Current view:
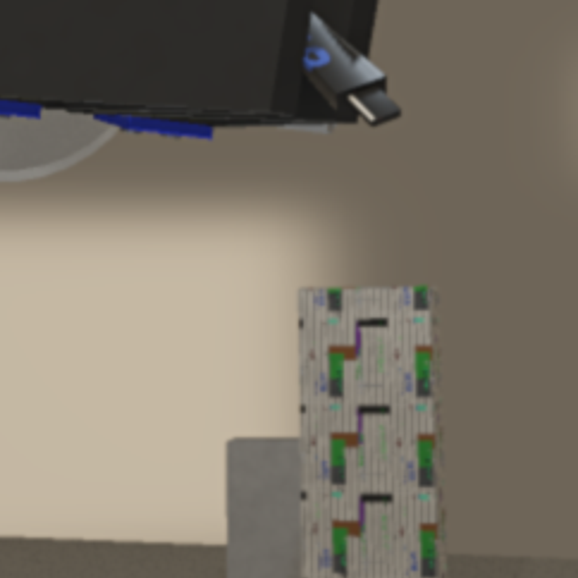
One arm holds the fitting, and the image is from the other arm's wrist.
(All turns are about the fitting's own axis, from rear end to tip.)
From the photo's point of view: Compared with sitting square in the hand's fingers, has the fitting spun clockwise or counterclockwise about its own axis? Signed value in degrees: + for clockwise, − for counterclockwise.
-29

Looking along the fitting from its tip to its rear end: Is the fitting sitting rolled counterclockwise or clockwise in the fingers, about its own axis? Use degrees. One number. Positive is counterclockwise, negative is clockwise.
29

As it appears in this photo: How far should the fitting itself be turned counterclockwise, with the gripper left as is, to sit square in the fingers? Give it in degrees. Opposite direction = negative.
-29
